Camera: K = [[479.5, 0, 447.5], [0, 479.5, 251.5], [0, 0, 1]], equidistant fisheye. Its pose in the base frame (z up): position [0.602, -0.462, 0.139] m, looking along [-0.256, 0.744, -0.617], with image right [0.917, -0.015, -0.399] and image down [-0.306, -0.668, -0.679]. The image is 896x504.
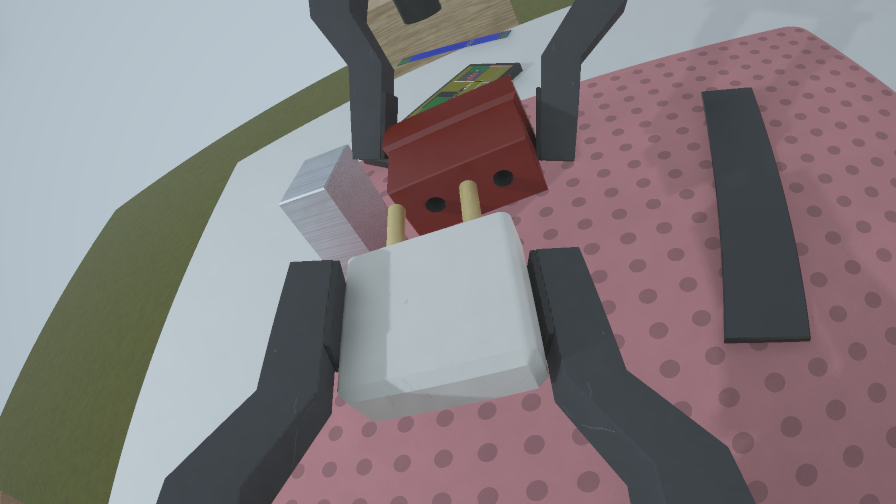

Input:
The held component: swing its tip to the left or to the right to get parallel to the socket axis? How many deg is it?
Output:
0.0°
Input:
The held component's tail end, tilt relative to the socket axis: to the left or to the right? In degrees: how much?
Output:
0.0°
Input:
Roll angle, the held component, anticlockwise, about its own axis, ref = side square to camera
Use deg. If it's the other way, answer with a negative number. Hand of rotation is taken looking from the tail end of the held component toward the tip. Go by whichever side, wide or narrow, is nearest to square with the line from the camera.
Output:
19.9
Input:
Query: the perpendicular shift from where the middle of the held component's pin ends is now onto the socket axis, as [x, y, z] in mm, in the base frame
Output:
[8.2, 0.6, -5.4]
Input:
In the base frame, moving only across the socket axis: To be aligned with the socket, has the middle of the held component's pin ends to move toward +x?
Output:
yes
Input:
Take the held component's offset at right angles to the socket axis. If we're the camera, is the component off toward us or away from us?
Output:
toward us
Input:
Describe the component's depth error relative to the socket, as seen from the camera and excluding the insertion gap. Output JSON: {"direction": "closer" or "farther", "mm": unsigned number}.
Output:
{"direction": "closer", "mm": 2.5}
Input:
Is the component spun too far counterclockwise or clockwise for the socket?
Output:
Clockwise
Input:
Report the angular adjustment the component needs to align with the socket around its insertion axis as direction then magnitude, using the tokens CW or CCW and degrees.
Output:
CCW 4.8
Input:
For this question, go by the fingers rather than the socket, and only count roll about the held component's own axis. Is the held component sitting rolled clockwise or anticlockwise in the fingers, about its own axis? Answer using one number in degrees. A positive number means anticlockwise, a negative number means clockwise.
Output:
19.9
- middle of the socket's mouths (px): [468, 191]
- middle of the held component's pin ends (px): [431, 197]
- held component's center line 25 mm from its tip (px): [435, 276]
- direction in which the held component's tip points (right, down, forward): [-0.06, -0.74, 0.67]
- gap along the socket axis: 3.7 mm
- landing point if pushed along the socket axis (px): [431, 187]
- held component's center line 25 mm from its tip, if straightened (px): [435, 275]
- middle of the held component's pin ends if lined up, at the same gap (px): [470, 201]
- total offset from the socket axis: 9.8 mm
